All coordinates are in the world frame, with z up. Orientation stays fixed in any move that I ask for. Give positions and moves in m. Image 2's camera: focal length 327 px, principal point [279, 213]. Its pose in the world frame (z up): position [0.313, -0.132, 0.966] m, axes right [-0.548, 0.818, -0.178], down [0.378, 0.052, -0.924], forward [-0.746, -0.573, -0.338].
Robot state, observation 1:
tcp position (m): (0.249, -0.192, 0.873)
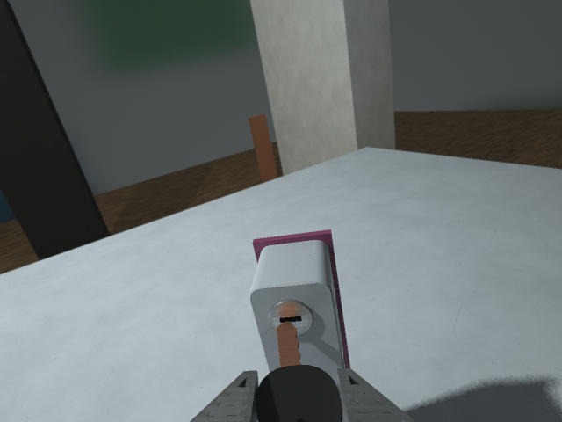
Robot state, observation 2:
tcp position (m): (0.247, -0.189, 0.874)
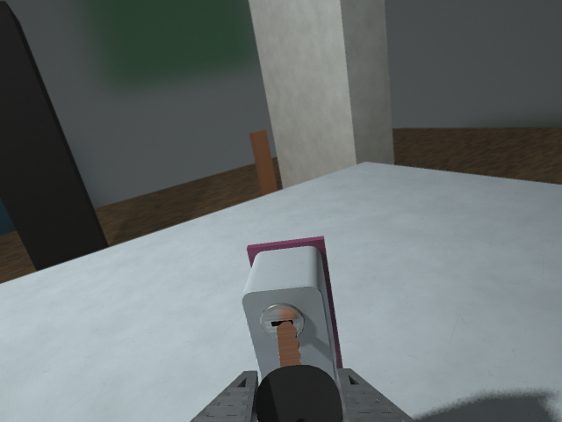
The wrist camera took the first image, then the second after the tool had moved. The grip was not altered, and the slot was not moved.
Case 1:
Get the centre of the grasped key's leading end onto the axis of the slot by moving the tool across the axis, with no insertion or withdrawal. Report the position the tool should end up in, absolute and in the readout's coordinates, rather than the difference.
(0.248, -0.191, 0.874)
